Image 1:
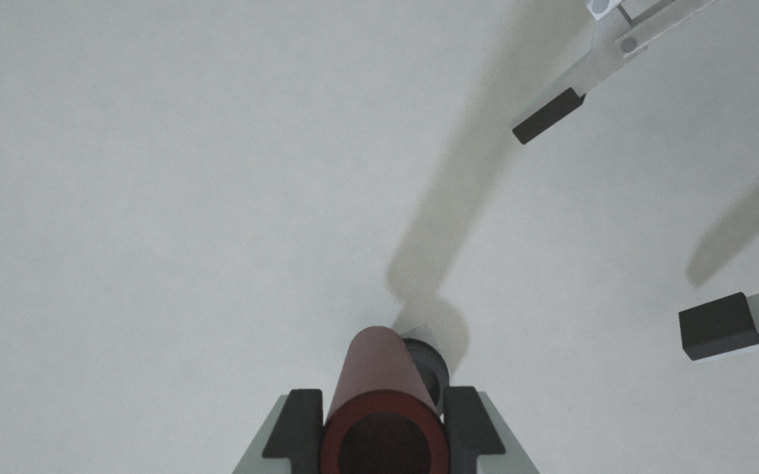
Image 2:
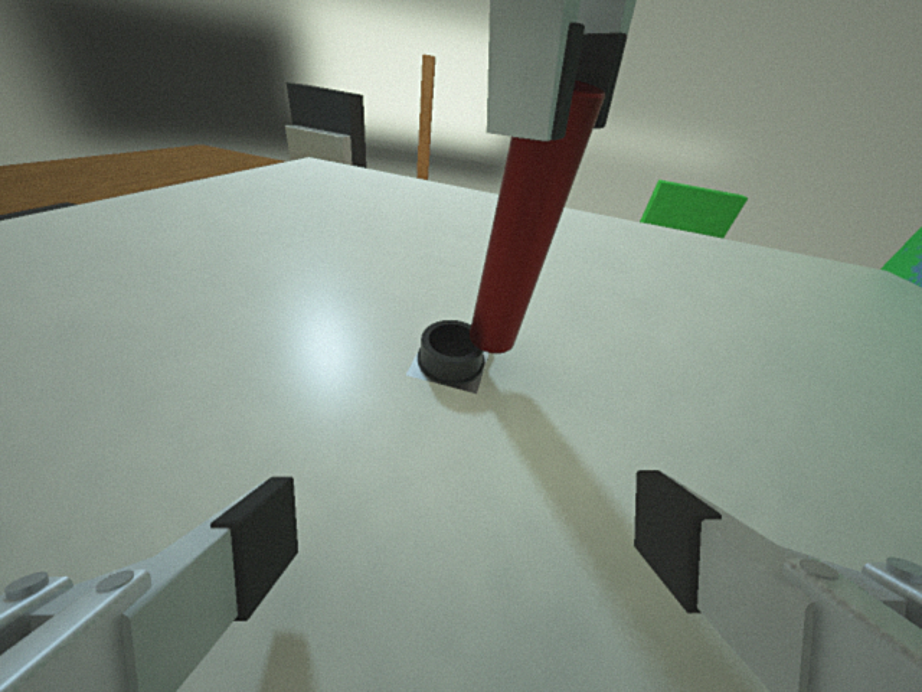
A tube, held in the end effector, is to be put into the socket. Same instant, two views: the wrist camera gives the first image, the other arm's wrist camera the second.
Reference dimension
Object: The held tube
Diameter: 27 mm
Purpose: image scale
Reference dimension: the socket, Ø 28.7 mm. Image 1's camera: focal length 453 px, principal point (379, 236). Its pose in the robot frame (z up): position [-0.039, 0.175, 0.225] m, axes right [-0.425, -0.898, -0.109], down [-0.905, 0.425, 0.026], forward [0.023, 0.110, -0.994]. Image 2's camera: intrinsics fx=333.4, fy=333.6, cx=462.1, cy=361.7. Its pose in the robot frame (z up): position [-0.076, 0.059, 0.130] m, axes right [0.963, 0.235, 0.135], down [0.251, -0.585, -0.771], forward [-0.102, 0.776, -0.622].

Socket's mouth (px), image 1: (409, 390)
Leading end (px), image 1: (377, 355)
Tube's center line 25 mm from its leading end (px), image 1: (378, 367)
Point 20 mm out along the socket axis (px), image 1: (412, 405)
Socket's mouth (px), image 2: (453, 339)
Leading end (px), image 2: (492, 336)
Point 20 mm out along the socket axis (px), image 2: (456, 312)
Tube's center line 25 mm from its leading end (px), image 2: (502, 302)
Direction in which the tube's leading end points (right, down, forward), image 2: [-0.14, 0.66, 0.74]
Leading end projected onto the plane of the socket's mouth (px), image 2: (491, 342)
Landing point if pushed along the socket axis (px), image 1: (377, 353)

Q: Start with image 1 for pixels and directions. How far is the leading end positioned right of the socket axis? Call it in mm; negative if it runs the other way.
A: -13

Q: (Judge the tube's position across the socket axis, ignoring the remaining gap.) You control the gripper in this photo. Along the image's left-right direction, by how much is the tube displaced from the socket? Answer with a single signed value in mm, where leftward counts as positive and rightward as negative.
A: +13 mm

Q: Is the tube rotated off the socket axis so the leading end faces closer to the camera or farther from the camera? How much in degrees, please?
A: 3° farther

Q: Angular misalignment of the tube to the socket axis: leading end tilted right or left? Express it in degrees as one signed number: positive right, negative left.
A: -1

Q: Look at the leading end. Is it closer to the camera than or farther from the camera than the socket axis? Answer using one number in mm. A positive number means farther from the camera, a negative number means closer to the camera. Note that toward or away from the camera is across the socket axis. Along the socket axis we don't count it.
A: -18

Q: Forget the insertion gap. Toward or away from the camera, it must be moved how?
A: Away from the camera
